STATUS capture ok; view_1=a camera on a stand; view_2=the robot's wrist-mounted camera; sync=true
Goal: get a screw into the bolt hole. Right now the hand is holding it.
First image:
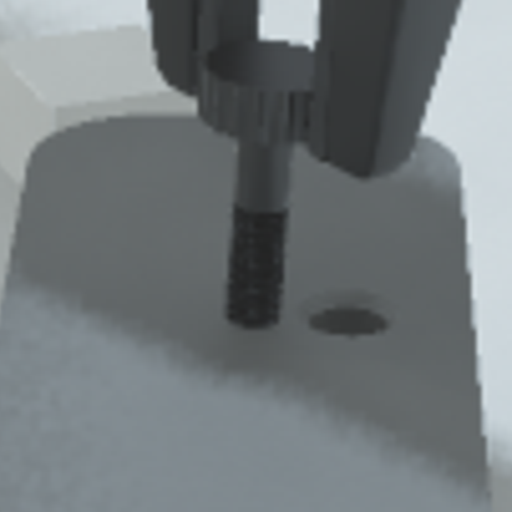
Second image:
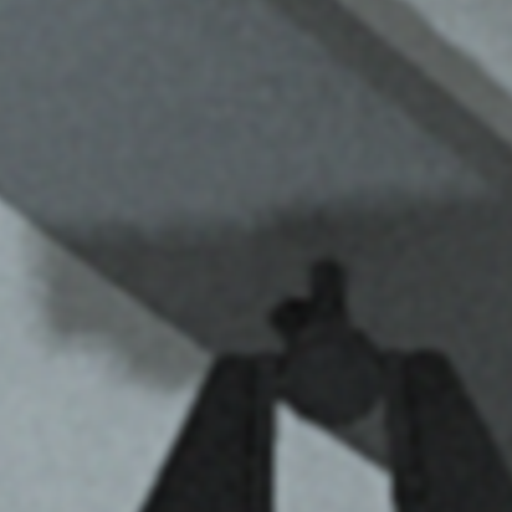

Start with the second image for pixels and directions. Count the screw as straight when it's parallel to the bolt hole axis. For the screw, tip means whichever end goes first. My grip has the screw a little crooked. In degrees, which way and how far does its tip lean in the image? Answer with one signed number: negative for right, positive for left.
-3°
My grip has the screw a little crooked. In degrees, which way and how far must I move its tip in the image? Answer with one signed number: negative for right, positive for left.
3°
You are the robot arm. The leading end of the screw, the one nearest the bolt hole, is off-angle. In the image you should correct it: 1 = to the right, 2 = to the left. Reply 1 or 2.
2
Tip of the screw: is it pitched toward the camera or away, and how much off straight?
Toward, 2°
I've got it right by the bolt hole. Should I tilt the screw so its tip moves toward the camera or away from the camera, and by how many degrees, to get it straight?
Tip away from the camera, 2°
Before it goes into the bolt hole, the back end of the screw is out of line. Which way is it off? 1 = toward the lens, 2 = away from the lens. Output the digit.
2
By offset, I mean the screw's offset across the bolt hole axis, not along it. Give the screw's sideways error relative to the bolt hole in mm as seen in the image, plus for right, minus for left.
+3.6 mm
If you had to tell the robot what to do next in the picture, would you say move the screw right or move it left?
I'd say move it left.
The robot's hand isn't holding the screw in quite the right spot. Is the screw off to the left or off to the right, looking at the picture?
It's off to the right.
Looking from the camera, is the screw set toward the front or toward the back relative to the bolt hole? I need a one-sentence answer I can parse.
It is set toward the front.
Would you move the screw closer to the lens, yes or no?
No
